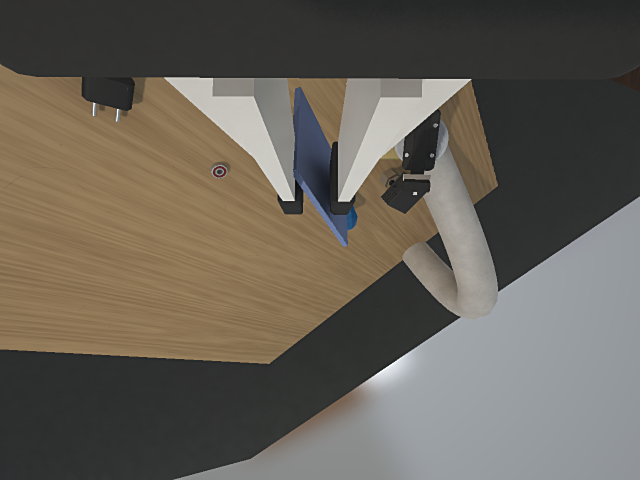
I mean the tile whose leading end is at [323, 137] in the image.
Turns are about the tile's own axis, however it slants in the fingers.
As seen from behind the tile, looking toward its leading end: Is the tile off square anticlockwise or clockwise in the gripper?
Anticlockwise
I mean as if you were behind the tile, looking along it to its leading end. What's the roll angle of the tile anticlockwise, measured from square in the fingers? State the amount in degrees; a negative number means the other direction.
23
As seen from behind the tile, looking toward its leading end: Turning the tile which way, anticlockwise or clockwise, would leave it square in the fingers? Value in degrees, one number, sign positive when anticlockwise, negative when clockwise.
-23
